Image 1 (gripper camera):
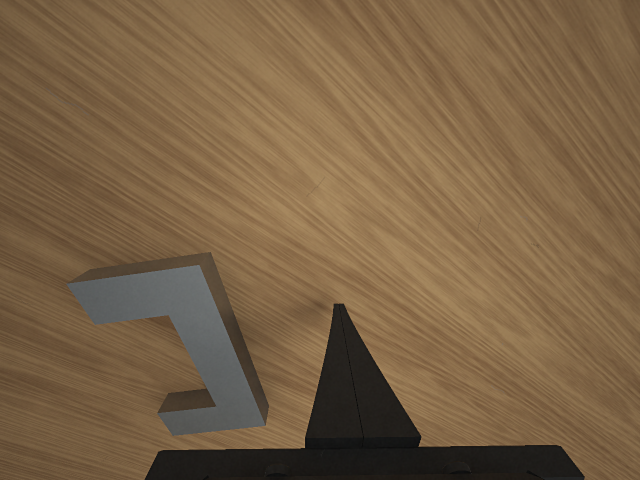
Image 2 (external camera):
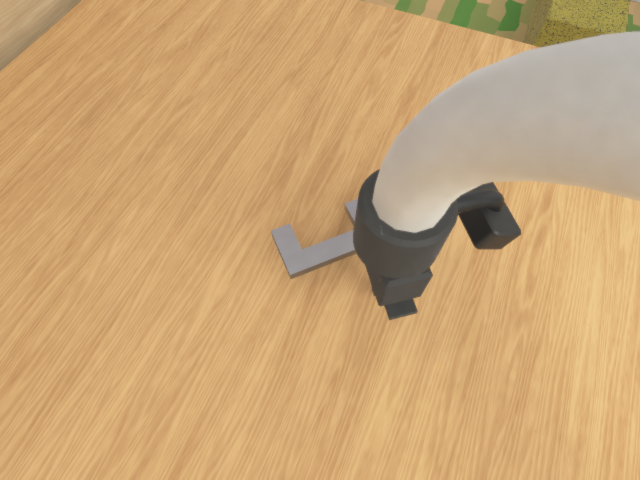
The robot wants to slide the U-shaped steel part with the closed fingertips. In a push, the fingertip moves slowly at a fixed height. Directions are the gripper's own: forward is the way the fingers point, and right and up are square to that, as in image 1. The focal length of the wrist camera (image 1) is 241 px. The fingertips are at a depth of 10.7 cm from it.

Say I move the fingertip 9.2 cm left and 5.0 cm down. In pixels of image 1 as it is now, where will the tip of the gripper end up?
[158, 387]

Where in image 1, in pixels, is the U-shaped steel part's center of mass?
[200, 356]

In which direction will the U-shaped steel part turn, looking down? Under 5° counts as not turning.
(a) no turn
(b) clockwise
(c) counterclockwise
b

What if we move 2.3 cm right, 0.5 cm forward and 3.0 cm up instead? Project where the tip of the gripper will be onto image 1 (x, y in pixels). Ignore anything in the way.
[395, 244]

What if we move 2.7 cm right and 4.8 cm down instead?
[385, 382]

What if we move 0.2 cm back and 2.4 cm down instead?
[336, 353]
